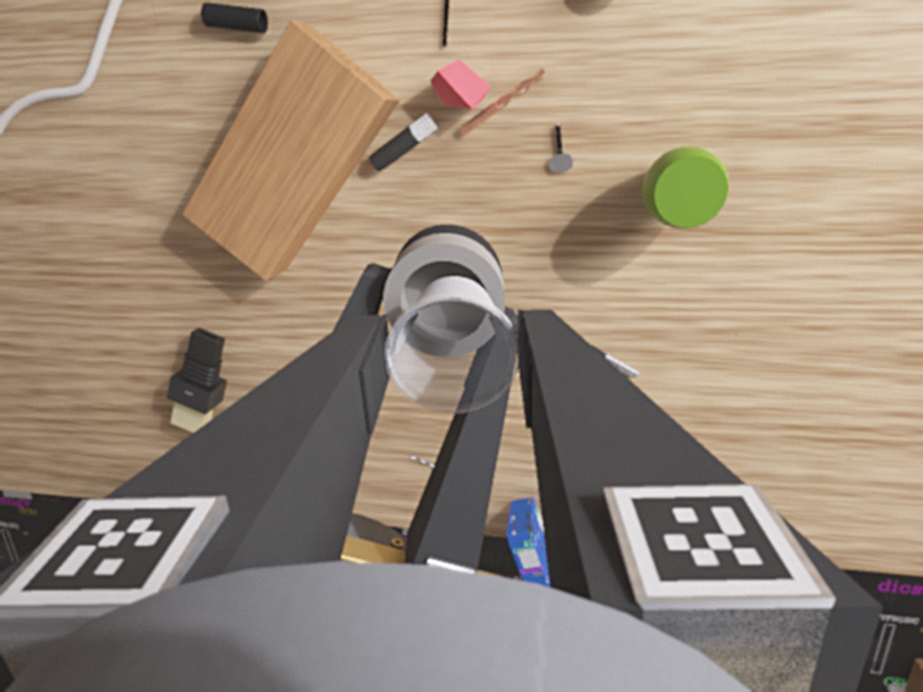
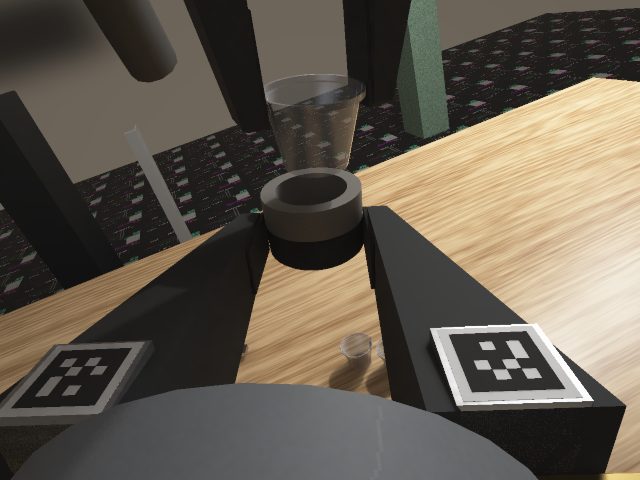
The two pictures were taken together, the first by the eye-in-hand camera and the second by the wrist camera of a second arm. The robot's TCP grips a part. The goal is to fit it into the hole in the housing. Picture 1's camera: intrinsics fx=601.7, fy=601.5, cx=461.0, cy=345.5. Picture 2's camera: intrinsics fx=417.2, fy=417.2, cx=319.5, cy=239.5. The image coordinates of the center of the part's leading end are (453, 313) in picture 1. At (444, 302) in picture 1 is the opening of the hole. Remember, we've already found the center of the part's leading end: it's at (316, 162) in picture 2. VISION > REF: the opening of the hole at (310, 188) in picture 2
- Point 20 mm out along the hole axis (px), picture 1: (440, 329)
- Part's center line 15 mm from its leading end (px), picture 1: (453, 338)
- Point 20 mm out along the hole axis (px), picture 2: (304, 133)
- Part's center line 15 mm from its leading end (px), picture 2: (313, 120)
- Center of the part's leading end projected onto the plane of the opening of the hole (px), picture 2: (318, 185)
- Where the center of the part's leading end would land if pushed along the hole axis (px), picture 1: (454, 301)
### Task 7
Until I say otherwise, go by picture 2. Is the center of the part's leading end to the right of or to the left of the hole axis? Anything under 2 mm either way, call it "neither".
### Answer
Right
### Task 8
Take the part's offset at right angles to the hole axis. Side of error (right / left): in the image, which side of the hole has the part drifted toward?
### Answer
Right
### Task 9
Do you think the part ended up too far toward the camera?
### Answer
No
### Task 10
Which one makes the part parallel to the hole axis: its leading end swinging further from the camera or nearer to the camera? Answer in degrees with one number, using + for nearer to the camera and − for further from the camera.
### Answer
4
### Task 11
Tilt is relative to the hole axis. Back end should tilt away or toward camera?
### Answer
away
